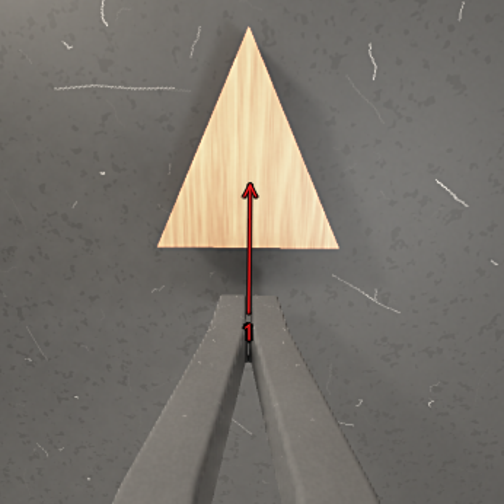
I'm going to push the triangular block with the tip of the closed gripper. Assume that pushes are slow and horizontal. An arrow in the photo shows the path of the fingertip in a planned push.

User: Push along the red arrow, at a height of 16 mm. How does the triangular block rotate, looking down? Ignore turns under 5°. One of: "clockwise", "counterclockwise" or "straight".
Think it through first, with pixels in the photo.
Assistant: The push goes from (248, 313) to (250, 184).
In the photo, it goes mostly up.
The center of mass is at (247, 175).
The push's line passes through the center of mass.
Pushing up, through the center of mass, slides it with almost no turn.
Answer: straight
